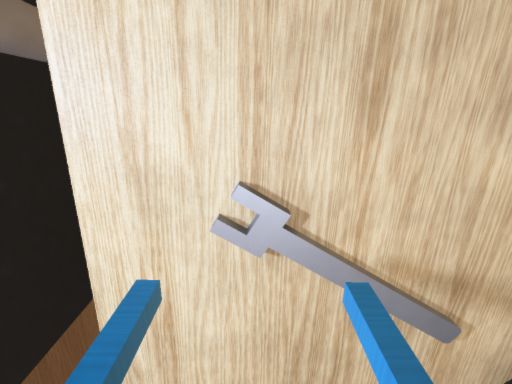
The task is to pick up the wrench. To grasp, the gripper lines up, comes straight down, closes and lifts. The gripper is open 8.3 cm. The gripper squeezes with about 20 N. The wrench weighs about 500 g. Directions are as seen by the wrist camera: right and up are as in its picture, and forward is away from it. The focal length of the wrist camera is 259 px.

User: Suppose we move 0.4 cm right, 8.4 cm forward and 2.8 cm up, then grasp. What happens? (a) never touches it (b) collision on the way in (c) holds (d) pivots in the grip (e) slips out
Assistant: e

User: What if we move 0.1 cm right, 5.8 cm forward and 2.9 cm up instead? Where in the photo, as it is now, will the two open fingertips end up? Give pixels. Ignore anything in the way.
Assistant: (194, 214) and (316, 216)
